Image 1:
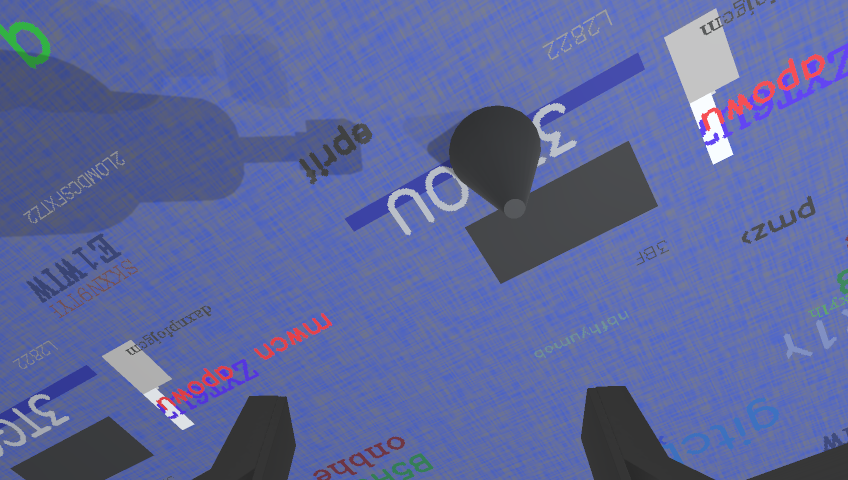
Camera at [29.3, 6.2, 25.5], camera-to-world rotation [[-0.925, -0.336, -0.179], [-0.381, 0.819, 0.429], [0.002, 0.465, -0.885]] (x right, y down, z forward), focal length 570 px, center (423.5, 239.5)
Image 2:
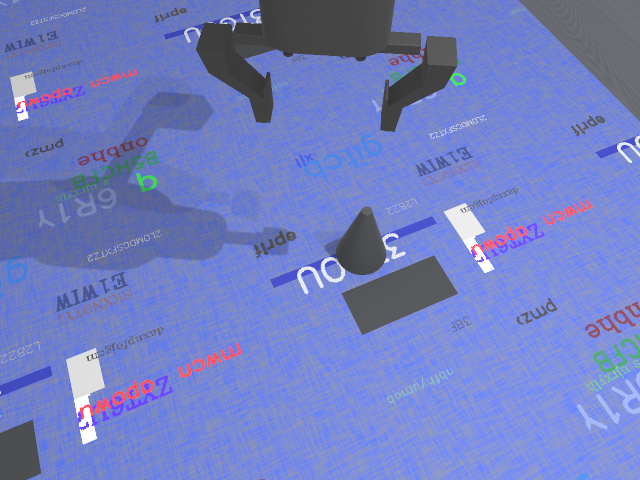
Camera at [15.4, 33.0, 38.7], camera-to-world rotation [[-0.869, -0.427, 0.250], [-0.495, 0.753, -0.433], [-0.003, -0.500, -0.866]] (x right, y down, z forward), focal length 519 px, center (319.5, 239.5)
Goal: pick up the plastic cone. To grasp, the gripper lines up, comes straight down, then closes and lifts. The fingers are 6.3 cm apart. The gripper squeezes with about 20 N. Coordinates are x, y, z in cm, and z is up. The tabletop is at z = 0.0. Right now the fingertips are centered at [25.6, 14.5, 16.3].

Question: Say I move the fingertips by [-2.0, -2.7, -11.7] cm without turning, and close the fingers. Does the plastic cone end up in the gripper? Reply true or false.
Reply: false

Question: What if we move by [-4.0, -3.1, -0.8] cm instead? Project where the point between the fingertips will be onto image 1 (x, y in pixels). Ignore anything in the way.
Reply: [662, 345]

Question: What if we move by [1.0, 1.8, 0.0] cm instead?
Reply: [365, 458]
